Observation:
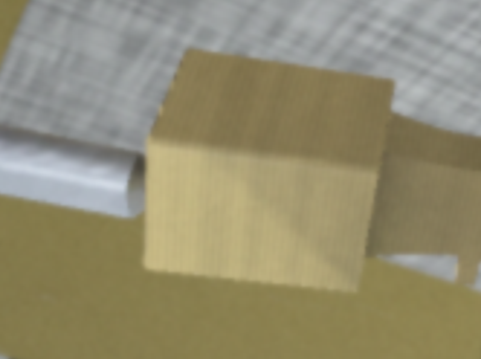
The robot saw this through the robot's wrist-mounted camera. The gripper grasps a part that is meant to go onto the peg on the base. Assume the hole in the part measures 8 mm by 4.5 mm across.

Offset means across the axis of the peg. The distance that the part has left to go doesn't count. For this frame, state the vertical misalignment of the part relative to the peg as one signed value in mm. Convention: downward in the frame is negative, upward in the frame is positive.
+2.7 mm
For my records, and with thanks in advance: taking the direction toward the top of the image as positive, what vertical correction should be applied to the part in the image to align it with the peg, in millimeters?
-2.7 mm
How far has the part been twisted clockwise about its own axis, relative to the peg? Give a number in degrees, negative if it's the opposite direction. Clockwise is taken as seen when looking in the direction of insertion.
19
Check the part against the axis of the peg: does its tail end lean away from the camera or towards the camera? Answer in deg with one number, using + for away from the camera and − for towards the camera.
1
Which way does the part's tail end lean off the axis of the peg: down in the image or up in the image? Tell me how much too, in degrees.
Up, 4°
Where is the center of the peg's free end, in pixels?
(149, 187)
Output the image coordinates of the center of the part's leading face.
(165, 157)
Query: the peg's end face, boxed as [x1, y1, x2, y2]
[143, 167, 154, 207]
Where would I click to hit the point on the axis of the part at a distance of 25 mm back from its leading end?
(465, 196)
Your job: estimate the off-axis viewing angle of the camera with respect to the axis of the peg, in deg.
79°
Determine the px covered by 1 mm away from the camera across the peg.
2.6
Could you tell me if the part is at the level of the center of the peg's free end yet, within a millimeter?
Yes
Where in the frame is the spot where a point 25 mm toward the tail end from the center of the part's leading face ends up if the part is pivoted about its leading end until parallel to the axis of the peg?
(461, 216)
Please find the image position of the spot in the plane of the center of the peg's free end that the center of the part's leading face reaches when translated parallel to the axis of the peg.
(155, 155)
